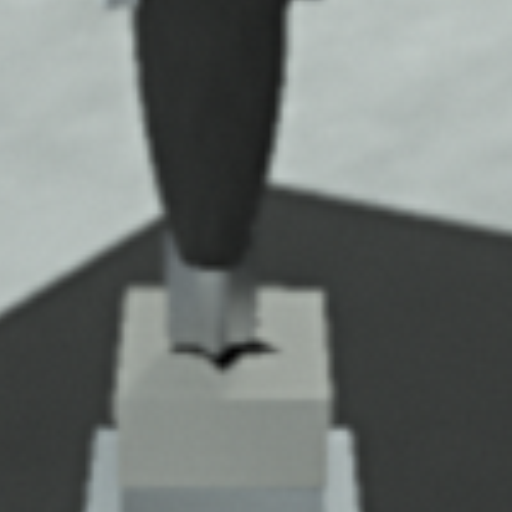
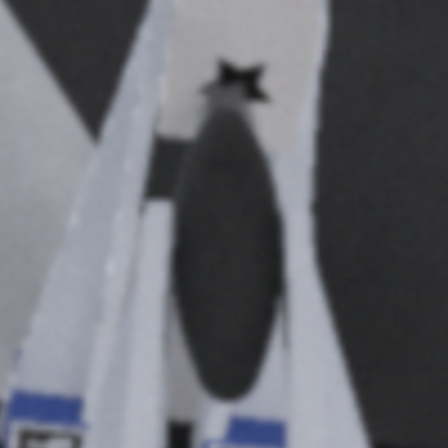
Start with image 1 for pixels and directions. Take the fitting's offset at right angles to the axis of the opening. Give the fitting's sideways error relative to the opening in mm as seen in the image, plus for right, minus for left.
-1.3 mm
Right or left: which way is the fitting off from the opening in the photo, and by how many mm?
Left, 1.3 mm
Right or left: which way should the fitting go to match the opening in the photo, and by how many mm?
Right, 1.3 mm
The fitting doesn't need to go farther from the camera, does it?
Yes, it does.
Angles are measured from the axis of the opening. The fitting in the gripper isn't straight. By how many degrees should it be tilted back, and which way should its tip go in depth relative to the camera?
5.0°, tip away from the camera
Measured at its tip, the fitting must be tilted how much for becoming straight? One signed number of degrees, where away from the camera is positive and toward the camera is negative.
+5.0°
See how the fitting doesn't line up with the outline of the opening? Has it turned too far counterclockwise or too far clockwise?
counterclockwise
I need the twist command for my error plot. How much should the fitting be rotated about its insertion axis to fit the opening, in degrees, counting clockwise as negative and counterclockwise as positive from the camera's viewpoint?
-9.3°
